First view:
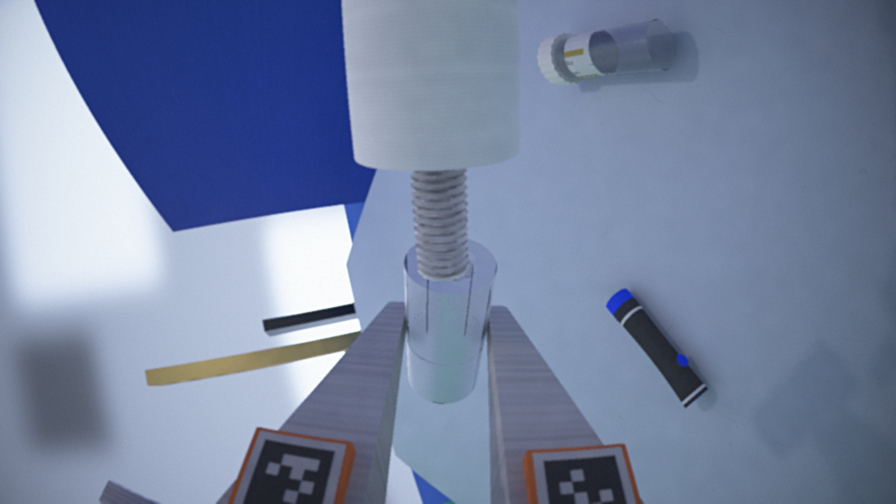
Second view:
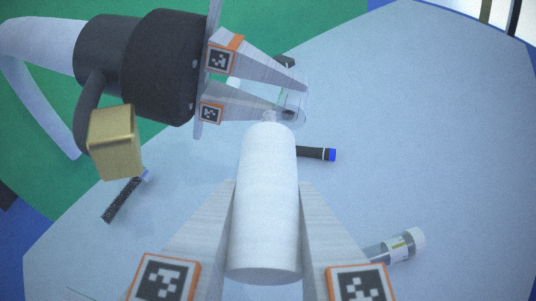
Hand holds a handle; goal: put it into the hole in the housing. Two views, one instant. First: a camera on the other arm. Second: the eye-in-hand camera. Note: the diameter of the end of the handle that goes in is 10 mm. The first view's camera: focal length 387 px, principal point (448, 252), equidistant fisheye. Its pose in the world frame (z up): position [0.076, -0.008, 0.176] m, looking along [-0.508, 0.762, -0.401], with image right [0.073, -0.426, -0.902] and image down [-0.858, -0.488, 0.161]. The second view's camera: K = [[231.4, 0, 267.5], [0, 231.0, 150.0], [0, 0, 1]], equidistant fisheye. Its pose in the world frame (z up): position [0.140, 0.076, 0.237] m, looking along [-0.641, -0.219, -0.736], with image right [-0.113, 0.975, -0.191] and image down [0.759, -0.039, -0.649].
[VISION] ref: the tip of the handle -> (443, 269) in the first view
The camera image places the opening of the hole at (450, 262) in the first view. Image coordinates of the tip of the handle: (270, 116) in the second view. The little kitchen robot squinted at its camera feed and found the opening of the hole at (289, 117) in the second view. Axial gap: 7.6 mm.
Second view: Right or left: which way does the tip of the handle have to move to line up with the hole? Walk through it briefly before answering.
Tip at (270, 116), hole at (289, 117)
Gap along the axis ≈ 7.6 mm
Pushed straight in, it lands at (272, 109)
Its miss has a component of 18.4 px left
Scale that way ≈ 1.58 px/mm
Offset = 18.4 / 1.58 = 11.6 mm
Answer: right
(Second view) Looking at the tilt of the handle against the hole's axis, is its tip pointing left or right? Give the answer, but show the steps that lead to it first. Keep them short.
Tip at (270, 116)
50 mm back along its center line: (267, 182)
If it were straight, that would be at (248, 183)
The difference has a component of 18.3 px right
At about 2.19 px/mm, that's 18.3 / 2.19 = 8.4 mm
Its rear end leans asin(8.4 / 50) = 10° that way, so its tip points left
Answer: left
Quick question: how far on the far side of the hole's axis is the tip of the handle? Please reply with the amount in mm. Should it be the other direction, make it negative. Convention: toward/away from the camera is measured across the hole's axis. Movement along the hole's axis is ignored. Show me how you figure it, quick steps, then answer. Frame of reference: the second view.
The second view: tip at (270, 116), hole at (289, 117)
The first view: tip at (443, 269), hole at (450, 262)
Let g be the gap along the axis, d the offset away from the second view's camera, and s the offset to the right in the second view
s ≈ -11.7 mm
In the second view it looks 2.0 mm out along the axis: 0.63 g + 0.78 d + 0.05 s = 2.0
In the first view it looks -1.4 mm across the axis (right is positive): 0.99 d - 0.12 s = -1.4
Solving: g = 7.6 mm, d = -2.8 mm
Answer: -2.8
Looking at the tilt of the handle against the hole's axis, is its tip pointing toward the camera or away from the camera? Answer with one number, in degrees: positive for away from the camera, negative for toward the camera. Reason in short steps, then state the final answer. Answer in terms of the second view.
Tip at (270, 116)
50 mm back along its center line: (267, 182)
If it were straight, that would be at (248, 183)
The difference has a component of 4.5 px toward the camera
At about 1.2 px/mm, that's 4.5 / 1.2 = 3.8 mm
Its rear end leans asin(3.8 / 50) = 4° that way, so its tip points away from the camera
Answer: 4
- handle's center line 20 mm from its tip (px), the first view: (438, 167)
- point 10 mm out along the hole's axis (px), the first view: (453, 225)
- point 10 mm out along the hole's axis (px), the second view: (286, 127)
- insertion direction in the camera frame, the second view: [0.21, -0.72, 0.67]
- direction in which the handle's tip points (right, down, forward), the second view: [0.03, -0.70, 0.71]
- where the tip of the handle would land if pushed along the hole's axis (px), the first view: (441, 297)
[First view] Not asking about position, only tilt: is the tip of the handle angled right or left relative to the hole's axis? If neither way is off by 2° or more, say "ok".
right
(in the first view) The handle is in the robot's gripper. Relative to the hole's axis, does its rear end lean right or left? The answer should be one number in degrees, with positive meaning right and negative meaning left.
-5
